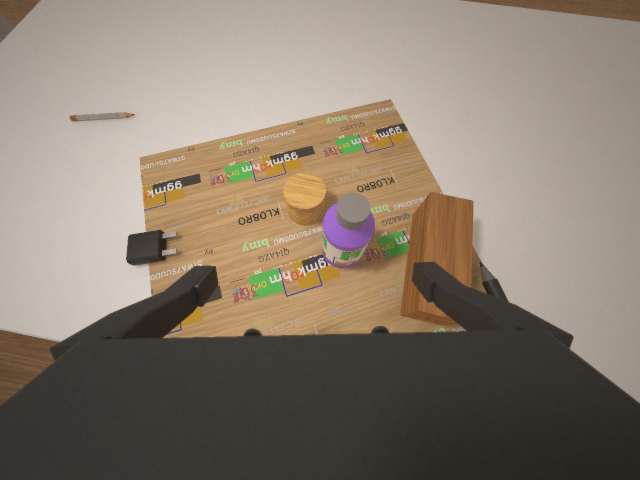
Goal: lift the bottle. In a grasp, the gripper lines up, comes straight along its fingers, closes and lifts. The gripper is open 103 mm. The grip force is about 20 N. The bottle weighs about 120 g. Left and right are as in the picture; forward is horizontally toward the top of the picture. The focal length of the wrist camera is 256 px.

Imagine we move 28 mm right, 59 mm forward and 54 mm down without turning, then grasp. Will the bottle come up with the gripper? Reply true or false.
false

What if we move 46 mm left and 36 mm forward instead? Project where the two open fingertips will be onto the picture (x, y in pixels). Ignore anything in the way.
[146, 212] and [325, 210]

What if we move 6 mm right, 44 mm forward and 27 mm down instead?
[250, 221] and [399, 219]
